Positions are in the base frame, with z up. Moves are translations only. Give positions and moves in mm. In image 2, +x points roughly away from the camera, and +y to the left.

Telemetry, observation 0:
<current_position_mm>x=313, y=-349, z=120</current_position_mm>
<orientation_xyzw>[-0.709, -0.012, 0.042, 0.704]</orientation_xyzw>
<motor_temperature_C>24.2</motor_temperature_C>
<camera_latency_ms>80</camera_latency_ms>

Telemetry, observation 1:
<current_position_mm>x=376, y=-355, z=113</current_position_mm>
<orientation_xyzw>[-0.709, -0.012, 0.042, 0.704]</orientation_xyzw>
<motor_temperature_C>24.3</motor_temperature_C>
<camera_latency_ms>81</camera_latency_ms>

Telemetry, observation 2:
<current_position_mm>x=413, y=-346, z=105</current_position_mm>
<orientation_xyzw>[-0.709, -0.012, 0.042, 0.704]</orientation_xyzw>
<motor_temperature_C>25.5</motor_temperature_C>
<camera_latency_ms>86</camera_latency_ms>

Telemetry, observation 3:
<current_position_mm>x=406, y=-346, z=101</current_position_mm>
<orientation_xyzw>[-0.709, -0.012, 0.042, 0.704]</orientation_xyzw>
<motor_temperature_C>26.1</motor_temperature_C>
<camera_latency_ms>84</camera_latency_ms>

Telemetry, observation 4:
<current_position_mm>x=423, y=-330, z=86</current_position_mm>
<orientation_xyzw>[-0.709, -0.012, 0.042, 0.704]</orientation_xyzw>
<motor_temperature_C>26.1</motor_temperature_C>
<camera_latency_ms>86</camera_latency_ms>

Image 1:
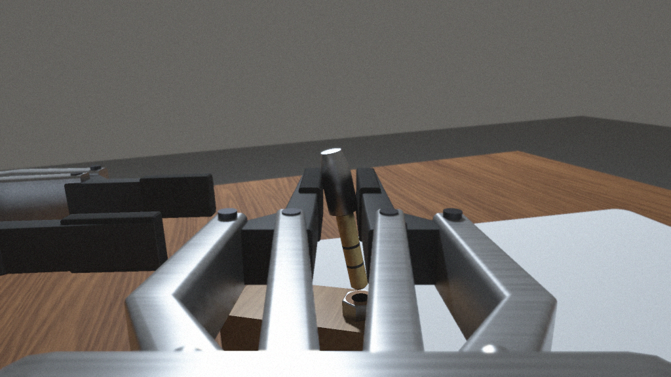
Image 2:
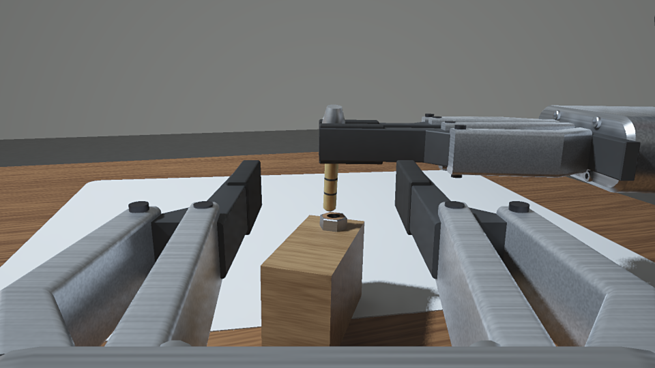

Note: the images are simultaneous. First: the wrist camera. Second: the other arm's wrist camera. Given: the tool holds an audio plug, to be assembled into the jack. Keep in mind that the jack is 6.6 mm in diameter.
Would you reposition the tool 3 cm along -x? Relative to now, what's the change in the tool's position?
x=-30, y=0, z=0
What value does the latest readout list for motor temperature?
26.1 C
